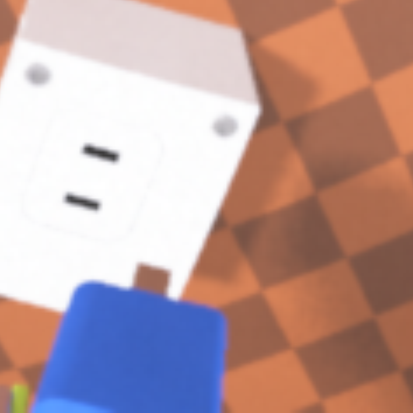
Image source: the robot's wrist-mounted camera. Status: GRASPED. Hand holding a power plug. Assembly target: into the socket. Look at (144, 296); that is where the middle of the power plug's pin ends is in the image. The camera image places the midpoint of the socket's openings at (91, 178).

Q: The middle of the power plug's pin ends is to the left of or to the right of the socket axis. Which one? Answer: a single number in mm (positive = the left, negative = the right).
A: -10.4
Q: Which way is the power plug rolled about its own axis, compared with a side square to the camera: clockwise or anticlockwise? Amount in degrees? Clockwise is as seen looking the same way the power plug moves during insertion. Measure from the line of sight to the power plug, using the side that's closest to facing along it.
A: 6° clockwise
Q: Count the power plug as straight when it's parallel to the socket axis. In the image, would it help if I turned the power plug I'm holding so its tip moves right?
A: No
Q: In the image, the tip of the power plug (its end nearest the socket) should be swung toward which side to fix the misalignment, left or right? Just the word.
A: left
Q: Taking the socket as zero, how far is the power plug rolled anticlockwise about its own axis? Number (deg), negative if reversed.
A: 4
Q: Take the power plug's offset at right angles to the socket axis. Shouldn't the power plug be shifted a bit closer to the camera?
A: No
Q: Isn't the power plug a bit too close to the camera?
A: Yes
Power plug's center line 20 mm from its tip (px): (130, 361)
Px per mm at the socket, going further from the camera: 4.0
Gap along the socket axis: 44.6 mm
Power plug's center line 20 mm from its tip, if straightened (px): (144, 368)
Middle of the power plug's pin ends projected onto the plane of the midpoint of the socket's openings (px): (142, 170)
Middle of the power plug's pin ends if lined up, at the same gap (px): (81, 303)
